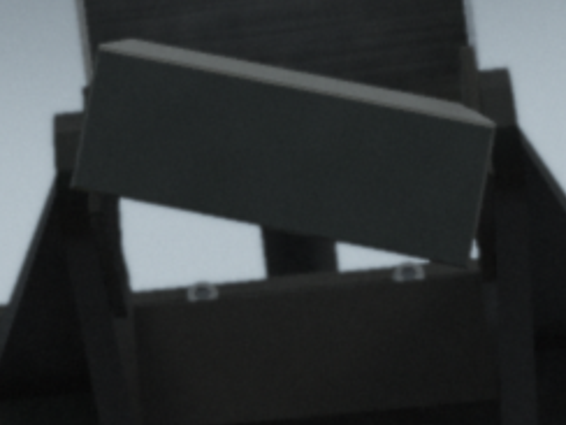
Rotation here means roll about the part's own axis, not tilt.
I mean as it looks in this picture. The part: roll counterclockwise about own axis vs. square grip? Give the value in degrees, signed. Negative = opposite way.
-17

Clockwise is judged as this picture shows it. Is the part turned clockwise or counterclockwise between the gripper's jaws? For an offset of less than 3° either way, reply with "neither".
Clockwise

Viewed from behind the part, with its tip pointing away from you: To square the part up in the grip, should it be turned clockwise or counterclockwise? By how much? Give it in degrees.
17° clockwise
